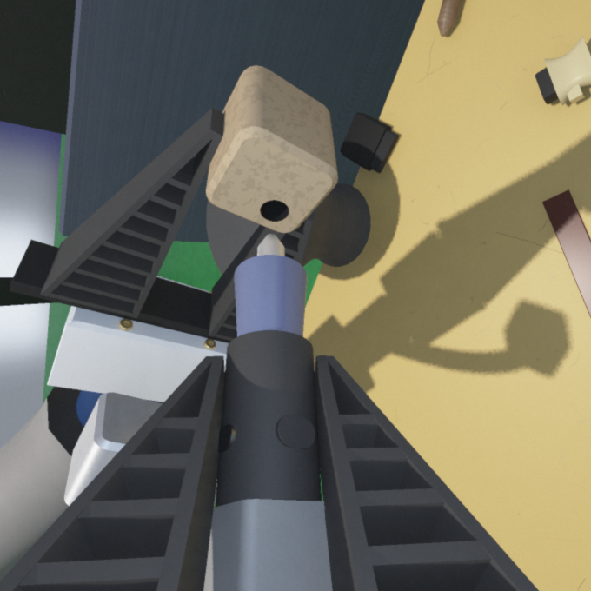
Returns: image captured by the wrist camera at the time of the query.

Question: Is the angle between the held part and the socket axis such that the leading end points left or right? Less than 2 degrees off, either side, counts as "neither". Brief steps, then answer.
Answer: Leading end at (271,237)
50 mm back along its center line: (269,423)
If it were straight, that would be at (269,423)
The difference has a component of 0.0 px left
At about 5.01 px/mm, that's 0.0 / 5.01 = 0.0 mm
Its rear end leans asin(0.0 / 50) = 0° that way
Final answer: neither
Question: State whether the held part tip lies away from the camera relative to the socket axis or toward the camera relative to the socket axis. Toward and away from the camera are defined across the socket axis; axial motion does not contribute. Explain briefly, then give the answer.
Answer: Leading end at (271,237), socket at (274,211)
Gap along the axis ≈ 9.0 mm
Pushed straight in, it lands at (271,213)
Its miss has a component of 2.5 px away from the camera
Scale that way ≈ 2.64 px/mm
Offset = 2.5 / 2.64 = 0.9 mm
Final answer: away
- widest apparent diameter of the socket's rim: 29 px
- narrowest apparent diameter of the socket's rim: 21 px
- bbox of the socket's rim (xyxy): [260, 200, 289, 221]
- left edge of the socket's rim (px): (260,210)
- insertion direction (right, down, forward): [-0.04, -0.84, 0.54]
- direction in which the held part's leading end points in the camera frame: [-0.04, -0.84, 0.54]
